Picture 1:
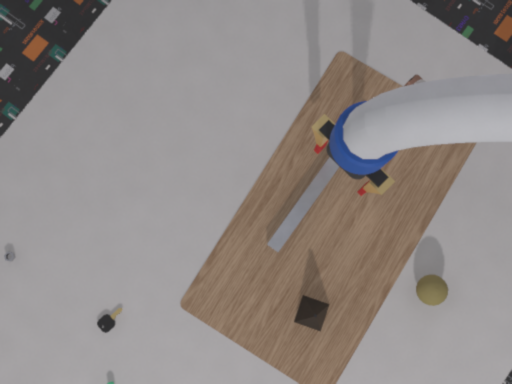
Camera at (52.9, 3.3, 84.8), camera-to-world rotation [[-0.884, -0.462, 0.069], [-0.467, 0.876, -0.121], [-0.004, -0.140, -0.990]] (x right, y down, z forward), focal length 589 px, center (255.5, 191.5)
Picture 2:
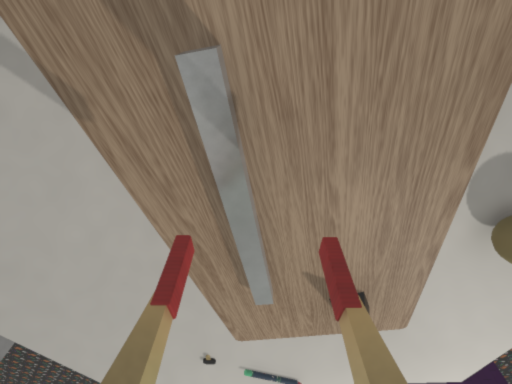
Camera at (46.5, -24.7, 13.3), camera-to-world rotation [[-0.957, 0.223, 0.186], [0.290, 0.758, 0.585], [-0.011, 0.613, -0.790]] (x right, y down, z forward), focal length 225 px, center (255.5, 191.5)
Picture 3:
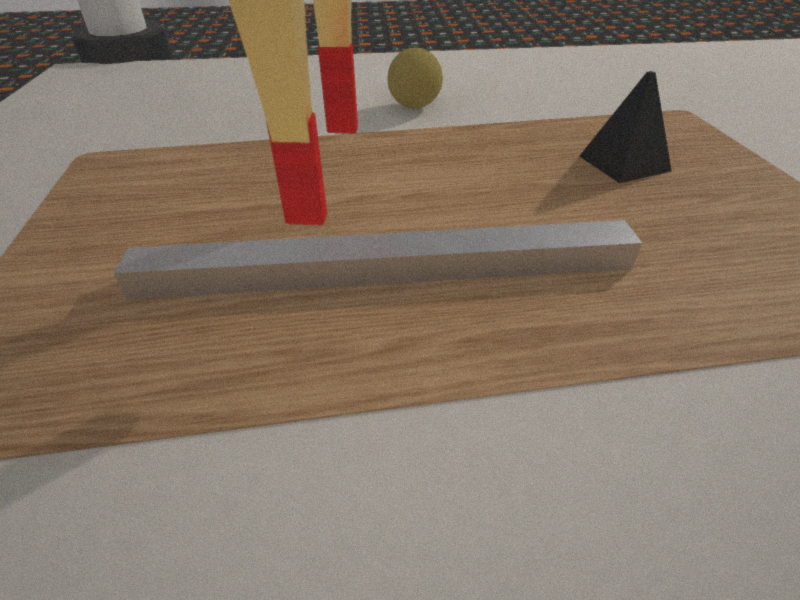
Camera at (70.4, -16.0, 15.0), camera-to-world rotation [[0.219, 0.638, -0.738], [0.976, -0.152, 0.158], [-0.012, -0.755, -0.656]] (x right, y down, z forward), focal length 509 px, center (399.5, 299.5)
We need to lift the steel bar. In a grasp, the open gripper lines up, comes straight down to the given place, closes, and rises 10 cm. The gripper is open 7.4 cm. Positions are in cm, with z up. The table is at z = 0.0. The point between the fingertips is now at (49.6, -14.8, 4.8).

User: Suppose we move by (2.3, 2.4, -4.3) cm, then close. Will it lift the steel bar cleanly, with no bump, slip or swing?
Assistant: Yes.

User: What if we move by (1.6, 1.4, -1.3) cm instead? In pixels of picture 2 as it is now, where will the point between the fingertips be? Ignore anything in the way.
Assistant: (239, 245)

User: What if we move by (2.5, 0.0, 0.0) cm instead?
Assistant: (216, 251)

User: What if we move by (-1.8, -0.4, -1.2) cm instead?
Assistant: (283, 218)

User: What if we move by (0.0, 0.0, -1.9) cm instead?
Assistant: (256, 219)
